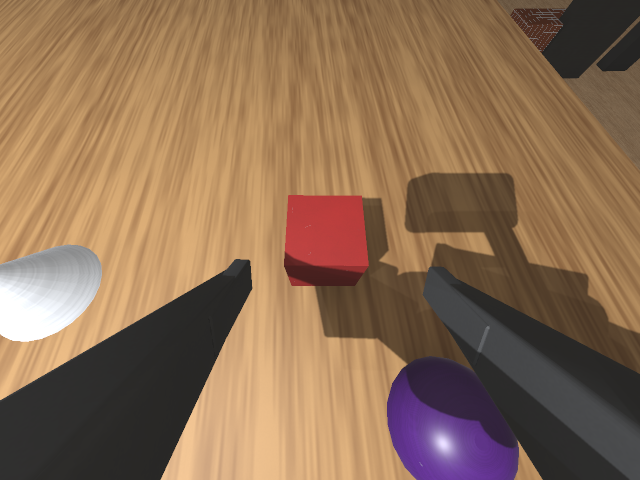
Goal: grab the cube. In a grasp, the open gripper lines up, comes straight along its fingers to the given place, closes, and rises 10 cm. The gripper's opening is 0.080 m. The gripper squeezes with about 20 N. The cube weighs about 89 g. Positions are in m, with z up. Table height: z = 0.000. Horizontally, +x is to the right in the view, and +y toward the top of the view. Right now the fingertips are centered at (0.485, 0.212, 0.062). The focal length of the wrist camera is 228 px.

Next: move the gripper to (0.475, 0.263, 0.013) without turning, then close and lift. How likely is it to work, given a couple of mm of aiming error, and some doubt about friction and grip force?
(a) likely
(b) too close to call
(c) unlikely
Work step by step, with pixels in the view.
Open fingertips: (264, 226) and (370, 230)
Their height above the table: 0.013 m
Way in: clear.
The fingers overlap it by 0.053 m from their tips.
Width at the pads: 0.045 m
Once gripped, the pads press on it head-on.
Weight: about 89 g
Center of mass: (324, 243)
The pads can hold that.
Answer: a
